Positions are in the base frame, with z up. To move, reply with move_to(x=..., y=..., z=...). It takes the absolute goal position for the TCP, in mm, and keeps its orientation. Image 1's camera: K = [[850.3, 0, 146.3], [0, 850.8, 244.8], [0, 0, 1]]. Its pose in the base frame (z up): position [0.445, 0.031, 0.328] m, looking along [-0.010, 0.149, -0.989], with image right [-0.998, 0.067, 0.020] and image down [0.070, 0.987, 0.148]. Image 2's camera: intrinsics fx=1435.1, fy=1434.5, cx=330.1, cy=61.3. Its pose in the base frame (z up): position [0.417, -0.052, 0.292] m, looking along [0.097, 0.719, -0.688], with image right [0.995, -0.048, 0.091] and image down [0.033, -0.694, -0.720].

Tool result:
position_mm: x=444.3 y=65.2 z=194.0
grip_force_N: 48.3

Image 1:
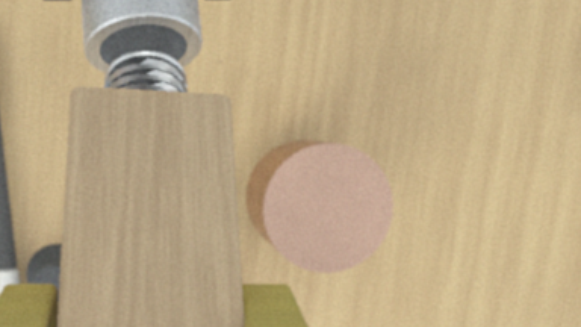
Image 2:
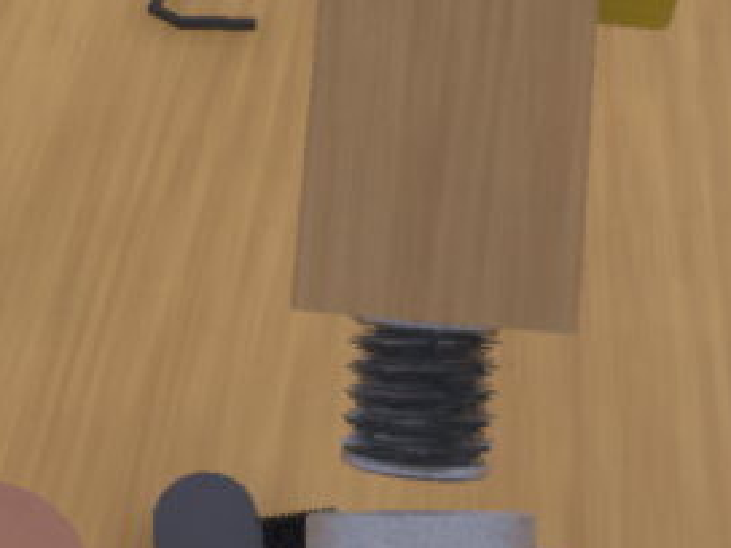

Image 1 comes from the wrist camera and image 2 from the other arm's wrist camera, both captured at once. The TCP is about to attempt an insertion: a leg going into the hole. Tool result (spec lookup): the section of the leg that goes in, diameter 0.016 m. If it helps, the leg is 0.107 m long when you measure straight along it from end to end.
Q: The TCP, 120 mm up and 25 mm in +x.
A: move_to(x=469.3, y=65.2, z=314.0)
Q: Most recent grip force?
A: 48.3 N
